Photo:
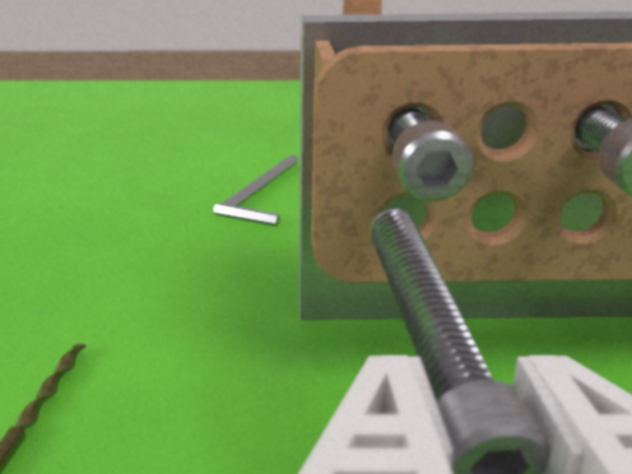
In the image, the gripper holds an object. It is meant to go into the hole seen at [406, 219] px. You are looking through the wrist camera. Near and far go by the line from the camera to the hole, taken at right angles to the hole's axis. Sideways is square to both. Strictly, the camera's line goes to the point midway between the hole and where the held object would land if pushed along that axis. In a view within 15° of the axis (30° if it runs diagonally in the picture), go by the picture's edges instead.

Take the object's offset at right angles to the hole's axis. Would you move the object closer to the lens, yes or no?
No
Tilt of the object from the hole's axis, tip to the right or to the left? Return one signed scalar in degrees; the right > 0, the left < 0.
-1
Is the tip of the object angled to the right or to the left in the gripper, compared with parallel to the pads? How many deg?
4 degrees left
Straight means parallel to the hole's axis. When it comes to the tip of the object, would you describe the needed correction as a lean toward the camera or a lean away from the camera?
Away
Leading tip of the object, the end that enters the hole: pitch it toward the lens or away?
Away
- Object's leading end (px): [391, 227]
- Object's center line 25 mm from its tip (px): [433, 320]
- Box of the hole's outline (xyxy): [383, 197, 430, 240]
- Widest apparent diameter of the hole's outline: 48 px
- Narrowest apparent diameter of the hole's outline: 42 px
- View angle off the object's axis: 35 degrees
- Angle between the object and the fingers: 10 degrees
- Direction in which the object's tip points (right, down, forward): [-0.08, -0.51, 0.86]
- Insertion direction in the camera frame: [0.00, -0.39, 0.92]
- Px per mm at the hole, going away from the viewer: 4.5
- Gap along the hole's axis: 21 mm
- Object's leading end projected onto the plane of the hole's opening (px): [374, 183]
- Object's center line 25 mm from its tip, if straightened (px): [421, 300]
